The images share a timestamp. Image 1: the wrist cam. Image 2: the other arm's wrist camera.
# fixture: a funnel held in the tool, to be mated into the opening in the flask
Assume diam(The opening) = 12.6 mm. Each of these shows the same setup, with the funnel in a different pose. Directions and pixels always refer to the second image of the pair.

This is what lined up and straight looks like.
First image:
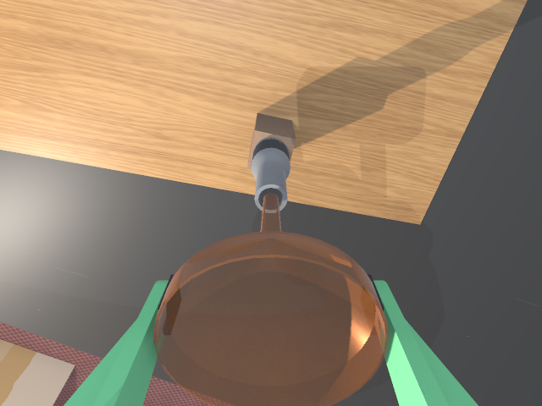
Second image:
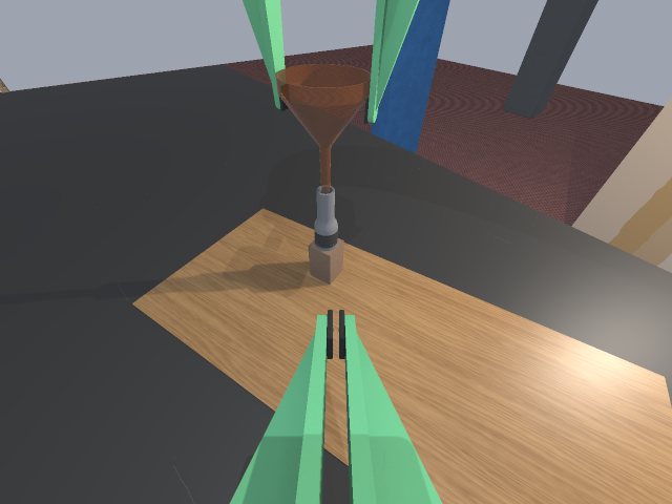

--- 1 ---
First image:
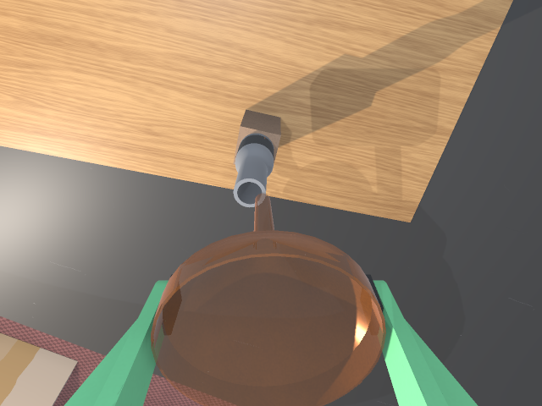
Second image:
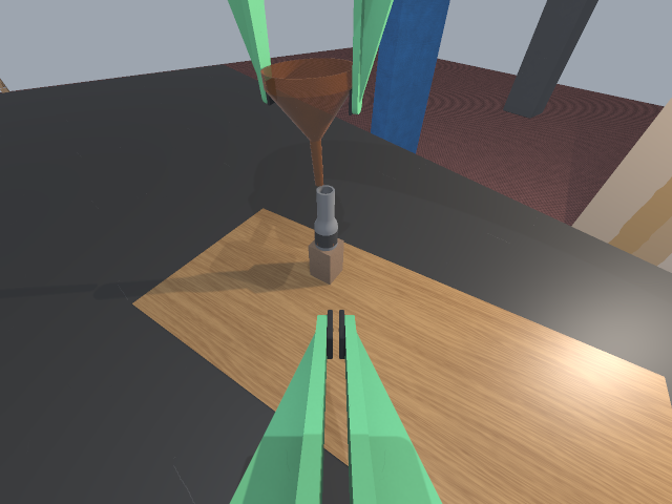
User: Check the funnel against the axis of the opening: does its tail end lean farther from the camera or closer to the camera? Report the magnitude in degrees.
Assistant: Farther, 1 degree
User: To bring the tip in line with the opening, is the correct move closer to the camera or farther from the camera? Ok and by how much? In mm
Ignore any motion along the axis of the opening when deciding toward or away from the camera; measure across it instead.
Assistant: Closer, 5 mm
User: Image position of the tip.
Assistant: (319, 184)
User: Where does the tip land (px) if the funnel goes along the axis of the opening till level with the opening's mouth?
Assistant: (319, 187)
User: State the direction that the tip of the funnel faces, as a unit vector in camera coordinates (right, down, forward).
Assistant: [0.04, 0.72, 0.69]

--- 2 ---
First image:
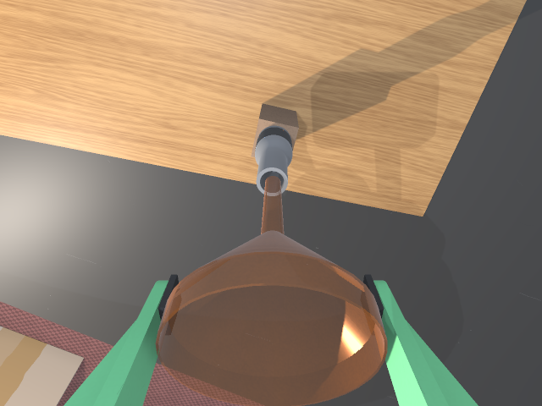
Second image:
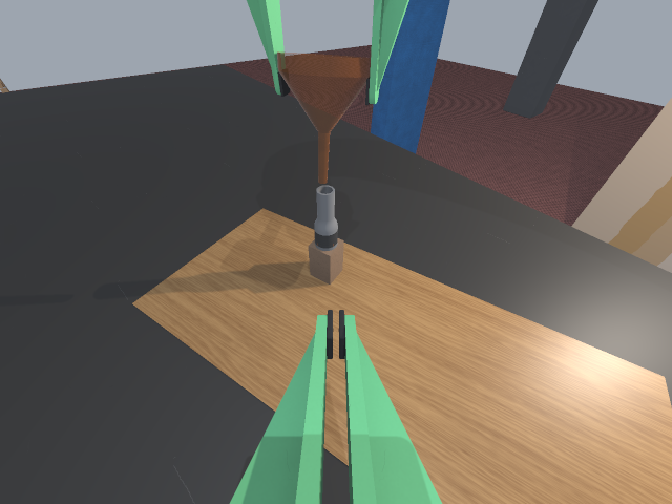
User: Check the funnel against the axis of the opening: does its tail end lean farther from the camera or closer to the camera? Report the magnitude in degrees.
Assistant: Farther, 9 degrees
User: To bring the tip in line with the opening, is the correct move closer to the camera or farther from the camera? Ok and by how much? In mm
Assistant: Farther, 4 mm
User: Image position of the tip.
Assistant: (322, 182)
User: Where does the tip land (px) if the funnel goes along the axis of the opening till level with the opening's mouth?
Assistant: (322, 192)
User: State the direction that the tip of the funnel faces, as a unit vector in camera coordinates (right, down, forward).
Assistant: [-0.05, 0.81, 0.58]

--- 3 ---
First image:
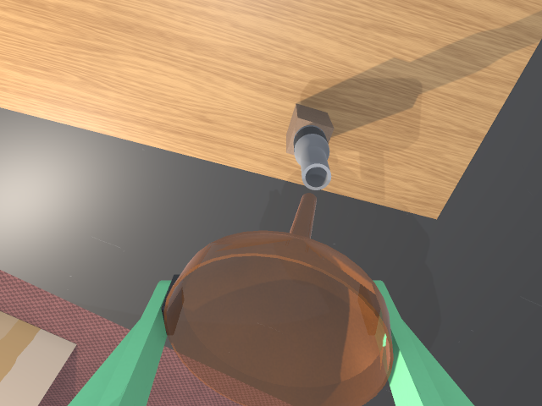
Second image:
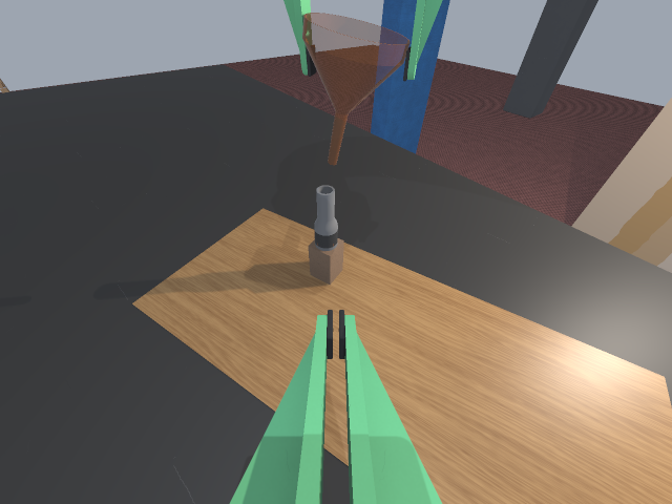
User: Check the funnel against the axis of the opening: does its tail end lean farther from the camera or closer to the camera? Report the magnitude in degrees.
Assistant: Closer, 3 degrees
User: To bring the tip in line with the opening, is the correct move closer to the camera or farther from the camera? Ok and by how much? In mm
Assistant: Farther, 1 mm
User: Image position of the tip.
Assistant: (332, 162)
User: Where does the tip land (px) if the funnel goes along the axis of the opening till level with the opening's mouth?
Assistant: (331, 191)
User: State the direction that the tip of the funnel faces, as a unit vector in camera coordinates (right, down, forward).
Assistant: [-0.18, 0.67, 0.72]
